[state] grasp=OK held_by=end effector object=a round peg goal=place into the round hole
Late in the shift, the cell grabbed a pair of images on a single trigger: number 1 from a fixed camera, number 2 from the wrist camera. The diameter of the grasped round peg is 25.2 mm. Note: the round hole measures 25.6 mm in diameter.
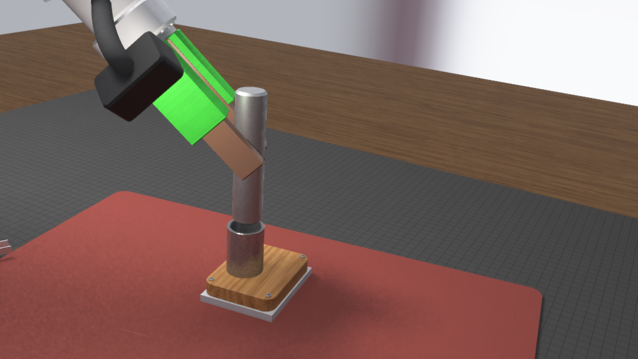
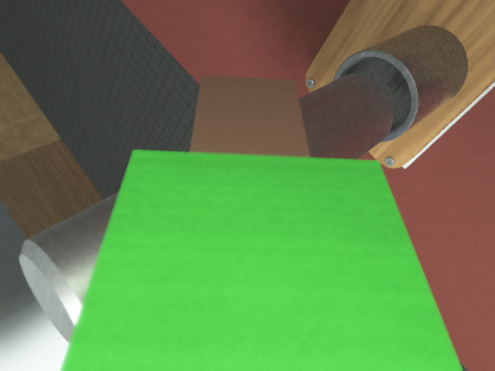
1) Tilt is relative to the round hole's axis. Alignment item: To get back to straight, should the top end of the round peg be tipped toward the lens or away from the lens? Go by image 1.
The top end should be tipped 2° toward the lens.
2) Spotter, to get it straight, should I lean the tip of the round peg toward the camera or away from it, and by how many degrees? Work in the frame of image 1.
Away from the camera, 2°
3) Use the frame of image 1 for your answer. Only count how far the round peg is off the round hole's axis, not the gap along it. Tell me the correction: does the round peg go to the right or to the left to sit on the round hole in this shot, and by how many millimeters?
To the left, 1 millimeter
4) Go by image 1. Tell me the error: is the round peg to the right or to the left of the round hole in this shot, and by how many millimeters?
To the right, 1 millimeter
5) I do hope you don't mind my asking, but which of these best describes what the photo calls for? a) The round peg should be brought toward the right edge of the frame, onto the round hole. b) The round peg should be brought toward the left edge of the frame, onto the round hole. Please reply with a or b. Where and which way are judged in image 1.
b
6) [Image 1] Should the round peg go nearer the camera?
Yes
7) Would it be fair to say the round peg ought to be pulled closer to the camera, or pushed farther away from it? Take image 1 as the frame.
pulled
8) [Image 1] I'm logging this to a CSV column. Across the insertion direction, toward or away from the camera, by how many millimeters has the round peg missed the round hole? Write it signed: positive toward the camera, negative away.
-3
